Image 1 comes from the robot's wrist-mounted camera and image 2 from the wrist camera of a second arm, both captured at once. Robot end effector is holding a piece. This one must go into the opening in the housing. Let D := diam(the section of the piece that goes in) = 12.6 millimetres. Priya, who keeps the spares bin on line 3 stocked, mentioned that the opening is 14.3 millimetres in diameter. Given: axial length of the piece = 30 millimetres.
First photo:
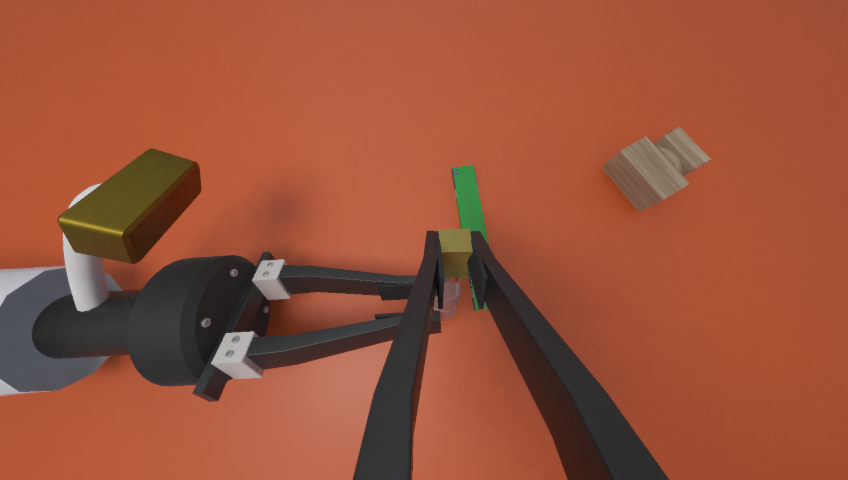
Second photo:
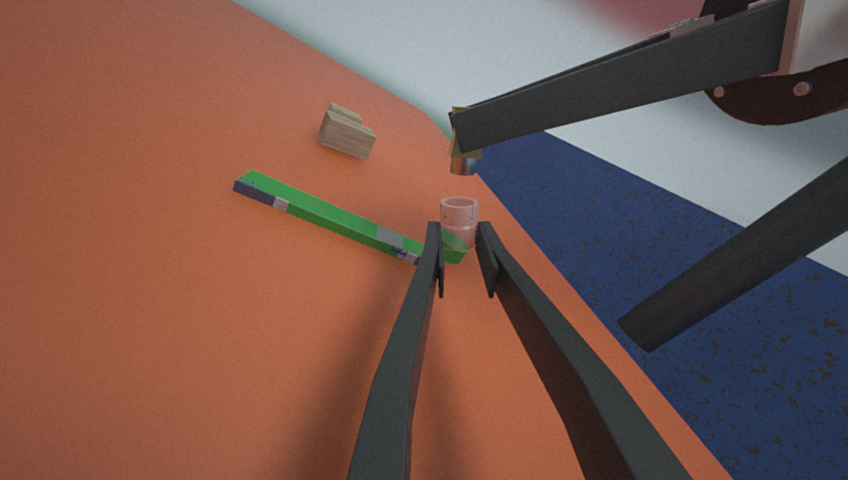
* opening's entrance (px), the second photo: [459, 201]
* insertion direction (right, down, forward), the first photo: [-0.03, 0.72, 0.70]
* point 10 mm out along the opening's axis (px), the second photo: [460, 182]
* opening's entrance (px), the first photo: [444, 287]
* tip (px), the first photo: [450, 274]
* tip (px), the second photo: [462, 172]
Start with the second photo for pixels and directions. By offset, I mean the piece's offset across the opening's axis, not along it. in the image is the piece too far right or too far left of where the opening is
too far right
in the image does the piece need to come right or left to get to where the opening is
left
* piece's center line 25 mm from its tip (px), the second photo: [468, 118]
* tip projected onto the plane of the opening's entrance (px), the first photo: [448, 289]
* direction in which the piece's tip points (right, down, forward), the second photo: [-0.05, 0.91, 0.41]
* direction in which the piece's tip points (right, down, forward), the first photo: [-0.02, 0.68, 0.74]
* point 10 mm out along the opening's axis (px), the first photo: [445, 277]
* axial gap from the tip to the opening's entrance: 14.2 mm
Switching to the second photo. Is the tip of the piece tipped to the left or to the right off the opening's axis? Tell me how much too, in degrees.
left, 3 deg
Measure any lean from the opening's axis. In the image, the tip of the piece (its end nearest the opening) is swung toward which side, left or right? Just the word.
left
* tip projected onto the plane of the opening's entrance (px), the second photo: [460, 200]
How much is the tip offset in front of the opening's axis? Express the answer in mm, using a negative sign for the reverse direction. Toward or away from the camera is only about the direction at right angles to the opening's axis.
-2.3
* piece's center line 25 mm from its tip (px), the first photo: [454, 246]
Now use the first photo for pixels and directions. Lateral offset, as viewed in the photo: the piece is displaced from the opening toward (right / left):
Right
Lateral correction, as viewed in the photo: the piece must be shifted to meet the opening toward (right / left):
Left
